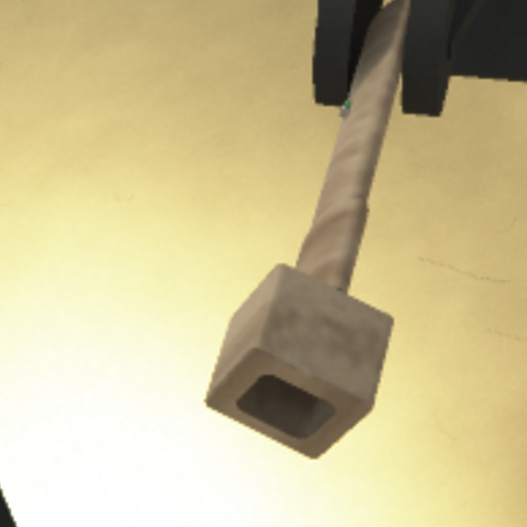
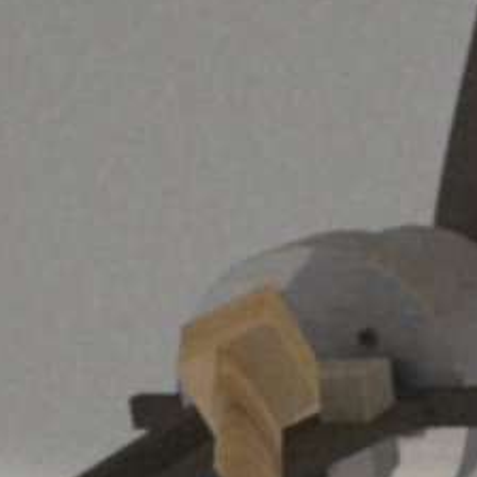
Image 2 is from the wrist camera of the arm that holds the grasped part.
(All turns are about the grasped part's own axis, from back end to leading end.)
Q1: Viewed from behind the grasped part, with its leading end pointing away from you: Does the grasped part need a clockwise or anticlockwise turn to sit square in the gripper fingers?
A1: Clockwise
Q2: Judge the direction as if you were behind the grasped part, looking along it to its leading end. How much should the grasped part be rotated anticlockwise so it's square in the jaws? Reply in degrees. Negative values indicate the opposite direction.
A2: -28
